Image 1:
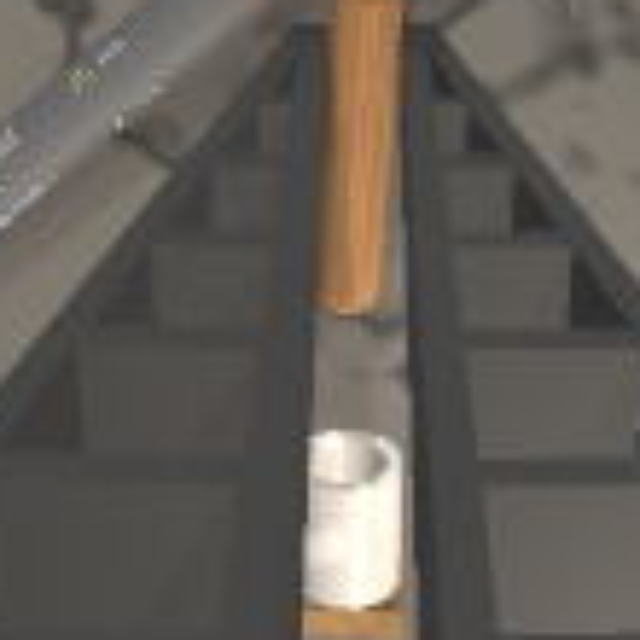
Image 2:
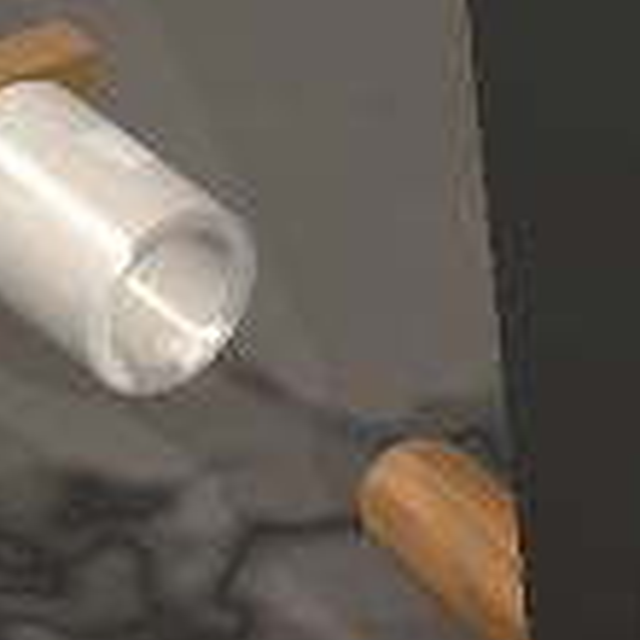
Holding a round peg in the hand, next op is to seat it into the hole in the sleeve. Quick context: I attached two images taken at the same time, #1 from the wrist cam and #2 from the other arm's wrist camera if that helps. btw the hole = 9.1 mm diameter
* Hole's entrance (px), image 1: (346, 458)
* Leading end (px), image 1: (346, 310)
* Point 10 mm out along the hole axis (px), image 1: (347, 385)
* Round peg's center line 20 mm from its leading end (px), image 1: (358, 143)
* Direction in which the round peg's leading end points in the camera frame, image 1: [-0.06, 0.94, 0.32]
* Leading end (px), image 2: (386, 469)
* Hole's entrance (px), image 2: (176, 305)
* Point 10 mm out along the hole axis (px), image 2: (280, 386)
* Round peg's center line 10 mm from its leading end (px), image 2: (493, 565)
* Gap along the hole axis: 19.6 mm
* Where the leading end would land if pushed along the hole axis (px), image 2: (176, 307)
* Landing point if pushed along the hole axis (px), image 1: (346, 457)
